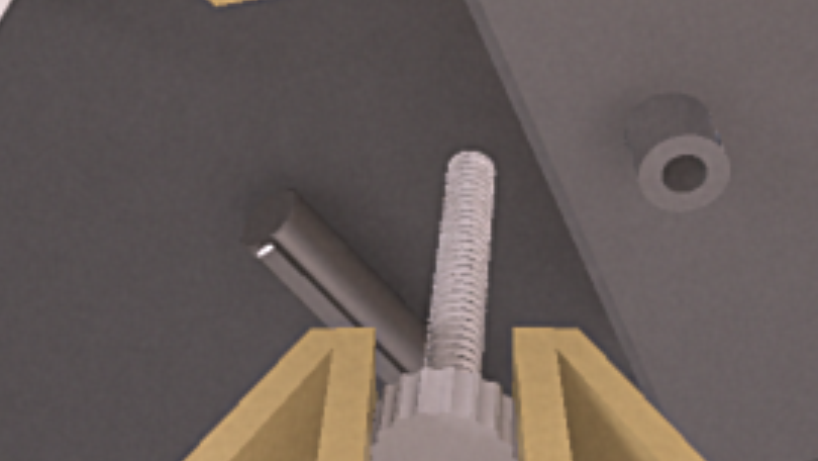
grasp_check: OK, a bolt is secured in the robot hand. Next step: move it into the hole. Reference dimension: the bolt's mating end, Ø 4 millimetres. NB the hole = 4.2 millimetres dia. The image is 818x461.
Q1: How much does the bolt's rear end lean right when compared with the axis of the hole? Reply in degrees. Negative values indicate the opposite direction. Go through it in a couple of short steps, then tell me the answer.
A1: Tip at (471, 168)
20 mm back along its center line: (452, 363)
If it were straight, that would be at (491, 352)
The difference has a component of 40.9 px left
At about 14.56 px/mm, that's 40.9 / 14.56 = 2.8 mm
Its rear end leans asin(2.8 / 20) = 8° that way, so its tip points right
Final answer: -8
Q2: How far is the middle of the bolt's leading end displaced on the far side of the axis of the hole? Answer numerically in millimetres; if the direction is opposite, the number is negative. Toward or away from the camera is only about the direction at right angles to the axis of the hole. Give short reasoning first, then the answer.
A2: Tip at (471, 168), hole at (684, 173)
Gap along the axis ≈ 6.5 mm
Pushed straight in, it lands at (466, 122)
Its miss has a component of 99.1 px to the near side
Scale that way ≈ 9.27 px/mm
Offset = 99.1 / 9.27 = 10.7 mm
Final answer: -10.7
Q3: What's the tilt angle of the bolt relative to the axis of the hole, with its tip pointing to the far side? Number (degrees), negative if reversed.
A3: -1
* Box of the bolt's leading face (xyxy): [448, 150, 494, 187]
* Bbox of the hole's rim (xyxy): [661, 154, 707, 193]
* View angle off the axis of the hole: 39°
